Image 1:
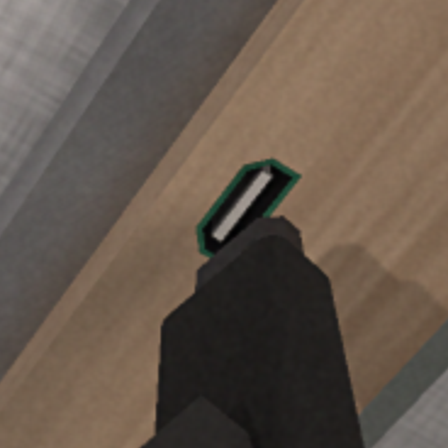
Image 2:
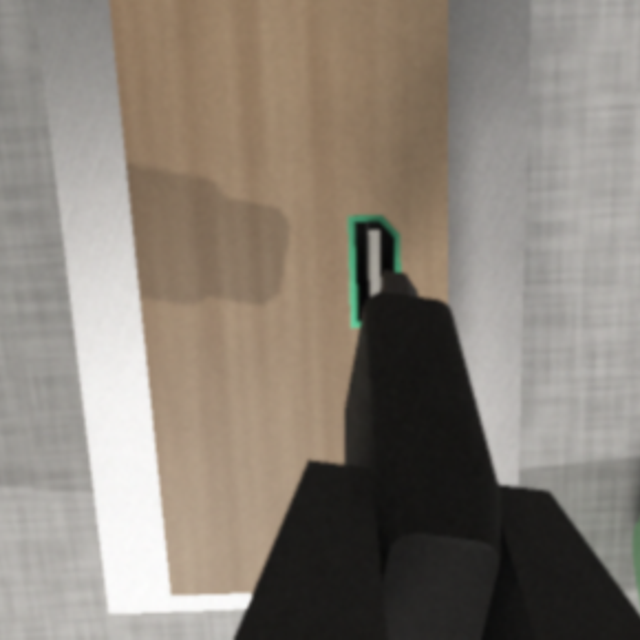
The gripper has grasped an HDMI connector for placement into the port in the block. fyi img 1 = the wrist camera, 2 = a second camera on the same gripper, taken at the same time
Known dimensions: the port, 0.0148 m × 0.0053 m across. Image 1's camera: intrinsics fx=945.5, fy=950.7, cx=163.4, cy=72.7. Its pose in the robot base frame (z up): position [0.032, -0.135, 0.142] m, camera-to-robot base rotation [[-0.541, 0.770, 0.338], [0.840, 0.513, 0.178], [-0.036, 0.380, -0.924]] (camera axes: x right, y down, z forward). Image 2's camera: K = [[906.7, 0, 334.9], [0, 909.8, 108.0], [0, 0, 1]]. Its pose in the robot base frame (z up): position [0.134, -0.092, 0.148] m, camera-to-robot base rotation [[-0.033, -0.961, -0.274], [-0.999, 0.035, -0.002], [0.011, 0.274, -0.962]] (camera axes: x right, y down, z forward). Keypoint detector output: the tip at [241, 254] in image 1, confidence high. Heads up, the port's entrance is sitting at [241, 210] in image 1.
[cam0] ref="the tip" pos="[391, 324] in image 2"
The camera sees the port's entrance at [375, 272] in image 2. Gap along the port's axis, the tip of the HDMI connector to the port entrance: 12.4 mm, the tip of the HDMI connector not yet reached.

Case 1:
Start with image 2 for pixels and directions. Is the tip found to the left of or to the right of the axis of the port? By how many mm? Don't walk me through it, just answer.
Right, 1.2 mm
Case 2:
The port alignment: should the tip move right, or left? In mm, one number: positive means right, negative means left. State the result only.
-1.2
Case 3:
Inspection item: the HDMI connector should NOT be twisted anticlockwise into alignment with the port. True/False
False
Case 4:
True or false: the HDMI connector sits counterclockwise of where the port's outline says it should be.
False.
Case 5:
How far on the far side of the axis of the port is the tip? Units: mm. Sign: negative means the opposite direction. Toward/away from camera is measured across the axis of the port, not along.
1.0
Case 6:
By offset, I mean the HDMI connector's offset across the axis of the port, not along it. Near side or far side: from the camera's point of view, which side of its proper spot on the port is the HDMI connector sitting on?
Far side
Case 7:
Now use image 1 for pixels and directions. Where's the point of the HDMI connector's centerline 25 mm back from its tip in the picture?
[251, 414]
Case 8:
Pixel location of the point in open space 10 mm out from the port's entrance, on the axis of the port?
[245, 254]
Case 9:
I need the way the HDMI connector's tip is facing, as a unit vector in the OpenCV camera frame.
[0.04, -0.39, 0.92]
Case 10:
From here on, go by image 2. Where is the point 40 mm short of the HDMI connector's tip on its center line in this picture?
[425, 577]
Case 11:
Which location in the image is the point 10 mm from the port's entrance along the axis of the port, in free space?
[379, 308]
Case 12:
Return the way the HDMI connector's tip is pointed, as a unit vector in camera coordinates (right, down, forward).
[0.00, -0.26, 0.96]
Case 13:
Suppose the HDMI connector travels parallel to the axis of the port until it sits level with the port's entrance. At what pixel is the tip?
[385, 277]
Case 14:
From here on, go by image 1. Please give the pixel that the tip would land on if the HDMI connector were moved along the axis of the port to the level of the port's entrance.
[237, 199]
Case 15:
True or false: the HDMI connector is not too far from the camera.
True
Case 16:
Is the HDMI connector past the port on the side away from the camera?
No
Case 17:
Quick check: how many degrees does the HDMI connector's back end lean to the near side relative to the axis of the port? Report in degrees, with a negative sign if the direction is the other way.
-1
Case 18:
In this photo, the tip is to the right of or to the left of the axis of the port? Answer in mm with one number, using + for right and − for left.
-0.5
